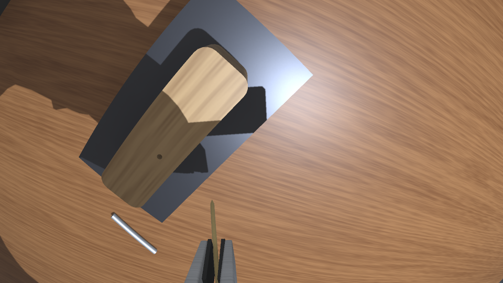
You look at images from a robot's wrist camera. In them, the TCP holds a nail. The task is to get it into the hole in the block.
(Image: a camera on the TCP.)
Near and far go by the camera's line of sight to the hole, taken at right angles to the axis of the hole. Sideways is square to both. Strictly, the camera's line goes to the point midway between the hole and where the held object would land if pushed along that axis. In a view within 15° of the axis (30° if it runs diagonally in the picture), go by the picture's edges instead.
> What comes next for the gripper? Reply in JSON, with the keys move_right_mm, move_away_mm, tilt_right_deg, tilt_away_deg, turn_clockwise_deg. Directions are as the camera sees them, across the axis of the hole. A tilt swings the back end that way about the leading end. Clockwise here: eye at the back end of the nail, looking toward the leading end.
{"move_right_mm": -30.1, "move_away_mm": -11.9, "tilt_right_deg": -10, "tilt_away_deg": -3, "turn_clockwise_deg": 0}
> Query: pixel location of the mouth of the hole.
[159, 156]
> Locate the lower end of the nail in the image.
[212, 200]
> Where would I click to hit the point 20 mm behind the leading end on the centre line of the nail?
[213, 231]
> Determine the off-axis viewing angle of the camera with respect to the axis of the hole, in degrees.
31.8
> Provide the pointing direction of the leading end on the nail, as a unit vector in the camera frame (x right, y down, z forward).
[-0.15, -0.49, 0.86]
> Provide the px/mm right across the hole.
2.2
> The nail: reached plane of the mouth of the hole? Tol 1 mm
Yes
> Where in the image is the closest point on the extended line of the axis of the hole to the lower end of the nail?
[159, 157]
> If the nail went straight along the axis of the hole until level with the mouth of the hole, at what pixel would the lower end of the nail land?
[212, 199]
